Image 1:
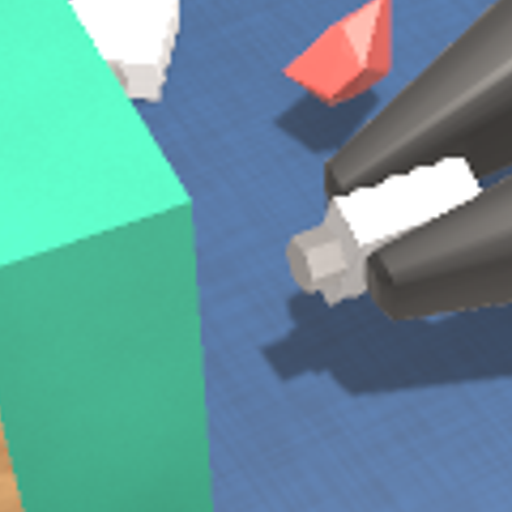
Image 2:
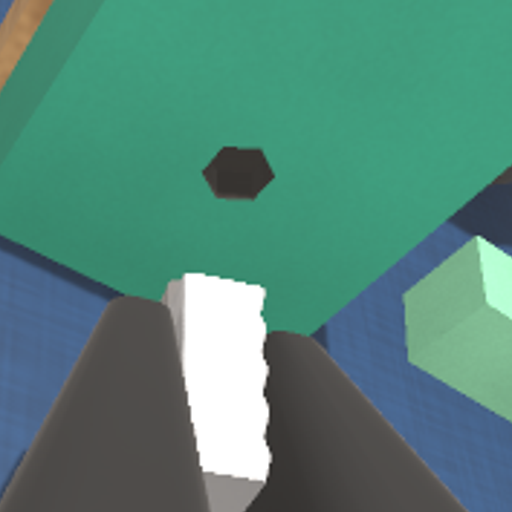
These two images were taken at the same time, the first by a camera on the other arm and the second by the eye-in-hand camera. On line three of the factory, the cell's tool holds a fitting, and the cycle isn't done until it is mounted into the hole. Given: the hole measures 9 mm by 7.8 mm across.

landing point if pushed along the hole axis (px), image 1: (149, 318)
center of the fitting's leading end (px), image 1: (299, 265)
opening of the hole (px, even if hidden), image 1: (135, 290)
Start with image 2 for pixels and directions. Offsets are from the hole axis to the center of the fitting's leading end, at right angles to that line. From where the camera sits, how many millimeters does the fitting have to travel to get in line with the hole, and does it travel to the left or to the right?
4.6 mm, to the right
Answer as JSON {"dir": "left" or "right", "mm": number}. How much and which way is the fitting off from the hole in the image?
{"dir": "left", "mm": 4.6}
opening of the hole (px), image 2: (238, 174)
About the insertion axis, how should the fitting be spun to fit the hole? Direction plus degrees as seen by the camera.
CW 17°
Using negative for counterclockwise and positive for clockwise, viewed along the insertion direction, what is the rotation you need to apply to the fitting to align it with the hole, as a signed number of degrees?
+17°
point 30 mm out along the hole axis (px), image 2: (240, 358)
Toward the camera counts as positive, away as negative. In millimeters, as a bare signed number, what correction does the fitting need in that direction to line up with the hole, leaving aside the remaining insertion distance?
-1.9
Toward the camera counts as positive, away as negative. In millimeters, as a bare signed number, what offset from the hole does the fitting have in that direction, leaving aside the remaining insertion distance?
1.9
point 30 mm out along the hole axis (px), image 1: (325, 223)
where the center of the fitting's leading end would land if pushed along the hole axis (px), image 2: (200, 162)
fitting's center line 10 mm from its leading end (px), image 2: (195, 375)
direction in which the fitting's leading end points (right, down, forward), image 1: [-0.88, 0.37, -0.29]
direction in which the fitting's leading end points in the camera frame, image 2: [0.07, -0.84, 0.54]
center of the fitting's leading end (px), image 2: (196, 300)
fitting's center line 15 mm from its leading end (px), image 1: (388, 233)
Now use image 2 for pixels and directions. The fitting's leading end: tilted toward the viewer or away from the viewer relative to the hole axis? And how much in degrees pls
toward, 4 deg
